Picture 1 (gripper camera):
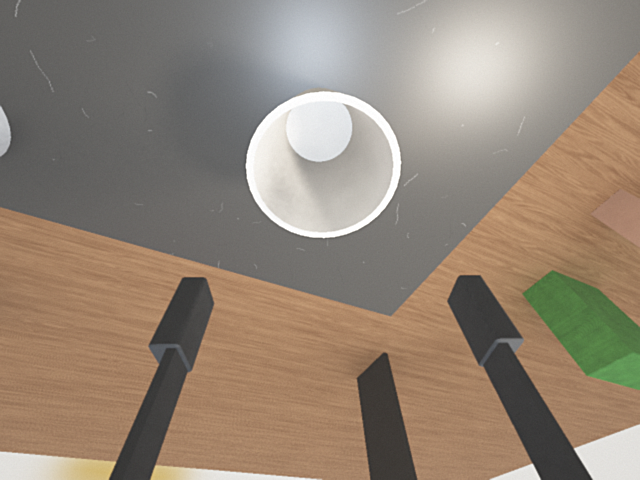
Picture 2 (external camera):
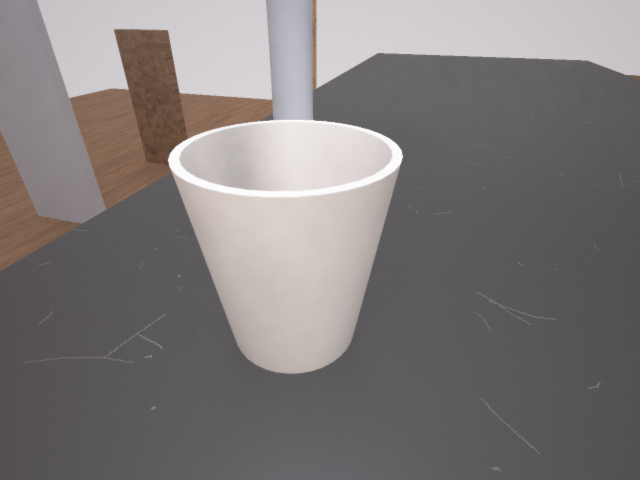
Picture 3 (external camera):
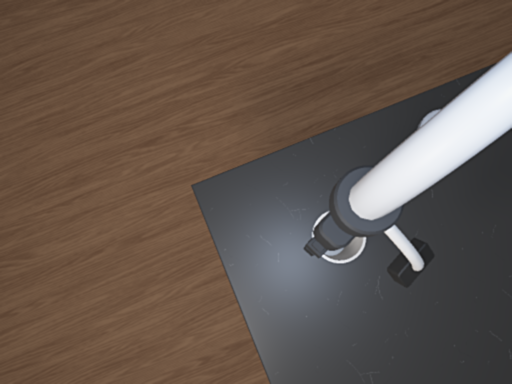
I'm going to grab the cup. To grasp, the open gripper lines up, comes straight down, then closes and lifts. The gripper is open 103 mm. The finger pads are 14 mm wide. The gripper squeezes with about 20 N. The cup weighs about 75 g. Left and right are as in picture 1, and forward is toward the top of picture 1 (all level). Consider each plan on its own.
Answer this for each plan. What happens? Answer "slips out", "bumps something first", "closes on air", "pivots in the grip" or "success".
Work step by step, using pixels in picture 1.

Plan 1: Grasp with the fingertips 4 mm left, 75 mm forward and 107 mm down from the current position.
Open fingertips: (225, 56) and (407, 60)
Their height above the table: 52 mm
Way in: clear.
Between the pads: nothing. They close 3 mm to the side of it.
Answer: closes on air

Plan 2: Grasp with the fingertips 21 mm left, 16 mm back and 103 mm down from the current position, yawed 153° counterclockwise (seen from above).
Open fingertips: (227, 172) and (353, 227)
Their height above the table: 56 mm
Way in: clear.
The fingers overlap it by 36 mm from their tips.
They meet a corner or a slope.
That's too steep for friction to hold.
Answer: slips out

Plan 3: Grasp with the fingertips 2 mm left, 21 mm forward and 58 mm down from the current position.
Open fingertips: (228, 182) and (417, 183)
Their height above the table: 100 mm
Way in: clear.
Between the pads: nothing. They close 8 mm short of it.
Answer: closes on air

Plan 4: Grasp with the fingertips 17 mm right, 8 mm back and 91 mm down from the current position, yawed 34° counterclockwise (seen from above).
Open fingertips: (288, 233) and (418, 161)
Their height above the table: 68 mm
Way in: clear.
The fingers overlap it by 24 mm from their tips.
They meet a corner or a slope.
That's too steep for friction to hold.
Answer: slips out

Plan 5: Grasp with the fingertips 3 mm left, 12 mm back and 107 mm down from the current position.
Open fingertips: (250, 194) and (386, 195)
Their height above the table: 52 mm
Way in: clear.
The fingers overlap it by 40 mm from their tips.
They meet a corner or a slope.
That's too steep for friction to hold.
Answer: slips out

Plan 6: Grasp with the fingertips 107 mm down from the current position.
Open fingertips: (251, 179) and (393, 180)
Their height above the table: 52 mm
Way in: clear.
The fingers overlap it by 40 mm from their tips.
Width at the pads: 77 mm
Once gripped, the pads press on it about 20° from head-on.
Weight: about 75 g
Center of mass: (320, 146), 22 mm horizontally from the middle of where it's gripped
The pads can hold that.
Answer: success

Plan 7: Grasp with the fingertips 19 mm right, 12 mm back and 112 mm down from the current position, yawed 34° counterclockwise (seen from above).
Open fingertips: (293, 222) and (410, 155)
Their height above the table: 47 mm
Way in: clear.
The fingers overlap it by 45 mm from their tips.
They meet a corner or a slope.
That's too steep for friction to hold.
Answer: slips out
